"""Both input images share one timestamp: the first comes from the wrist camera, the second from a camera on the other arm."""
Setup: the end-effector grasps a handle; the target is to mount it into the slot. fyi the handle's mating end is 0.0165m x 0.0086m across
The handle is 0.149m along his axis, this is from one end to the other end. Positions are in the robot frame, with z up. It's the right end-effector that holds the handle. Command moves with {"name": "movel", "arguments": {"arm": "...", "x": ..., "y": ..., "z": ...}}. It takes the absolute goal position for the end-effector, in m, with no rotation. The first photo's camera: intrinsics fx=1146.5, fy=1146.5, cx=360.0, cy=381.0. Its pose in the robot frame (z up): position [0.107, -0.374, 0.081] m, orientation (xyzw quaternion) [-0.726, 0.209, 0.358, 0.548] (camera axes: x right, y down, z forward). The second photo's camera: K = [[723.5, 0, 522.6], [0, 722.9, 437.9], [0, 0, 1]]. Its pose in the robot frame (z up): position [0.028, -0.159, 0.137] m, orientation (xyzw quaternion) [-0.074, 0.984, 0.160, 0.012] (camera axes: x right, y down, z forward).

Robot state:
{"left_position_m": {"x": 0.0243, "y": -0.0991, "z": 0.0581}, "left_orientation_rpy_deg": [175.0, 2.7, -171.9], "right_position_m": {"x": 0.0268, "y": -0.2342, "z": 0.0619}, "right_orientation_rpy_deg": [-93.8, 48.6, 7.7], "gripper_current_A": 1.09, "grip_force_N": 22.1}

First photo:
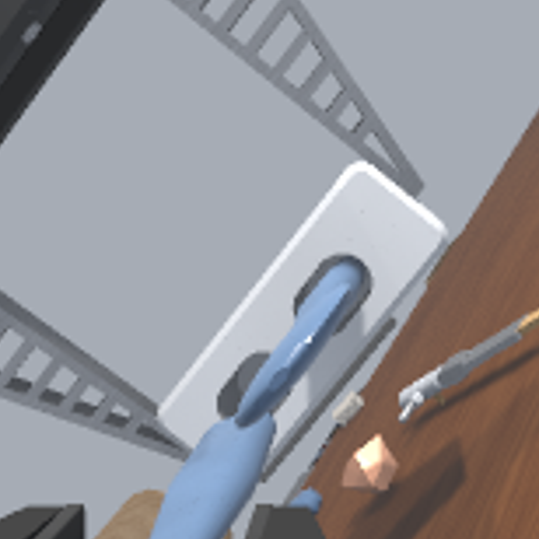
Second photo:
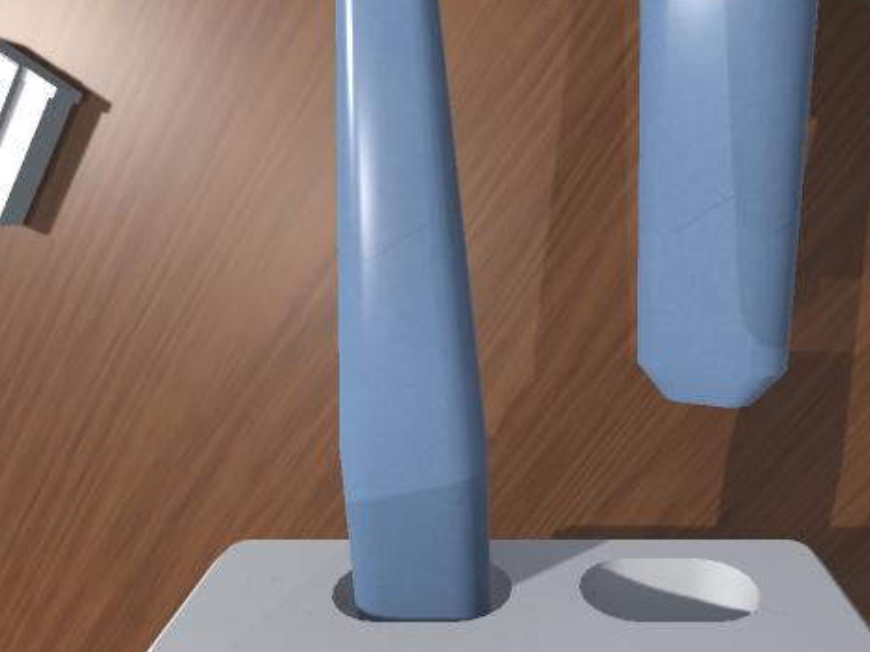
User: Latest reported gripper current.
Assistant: 1.09 A
